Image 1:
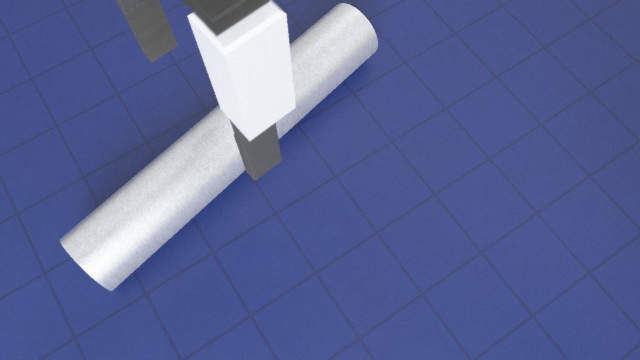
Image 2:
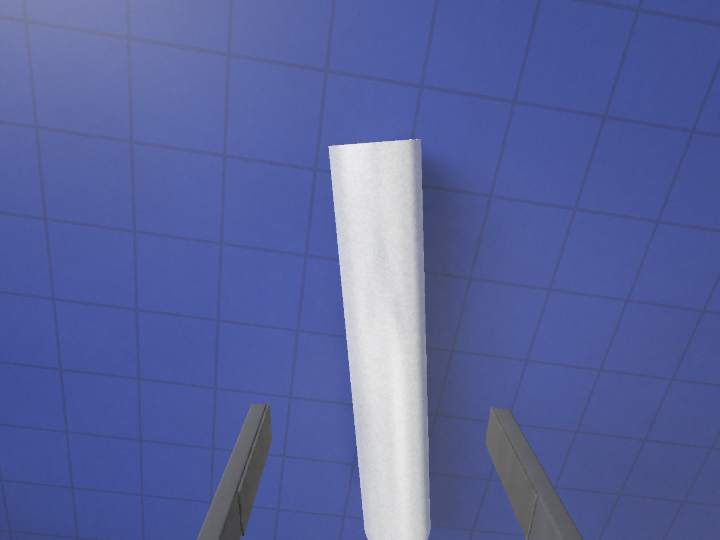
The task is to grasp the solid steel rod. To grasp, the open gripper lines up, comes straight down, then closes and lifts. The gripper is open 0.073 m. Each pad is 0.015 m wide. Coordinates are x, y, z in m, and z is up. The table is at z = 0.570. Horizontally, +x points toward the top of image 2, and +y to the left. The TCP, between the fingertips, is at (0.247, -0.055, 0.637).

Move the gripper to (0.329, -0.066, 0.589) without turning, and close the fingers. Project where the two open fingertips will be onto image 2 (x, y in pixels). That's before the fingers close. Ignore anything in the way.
(309, 162) and (496, 168)

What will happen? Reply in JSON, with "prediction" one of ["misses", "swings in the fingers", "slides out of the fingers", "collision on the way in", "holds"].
{"prediction": "swings in the fingers"}
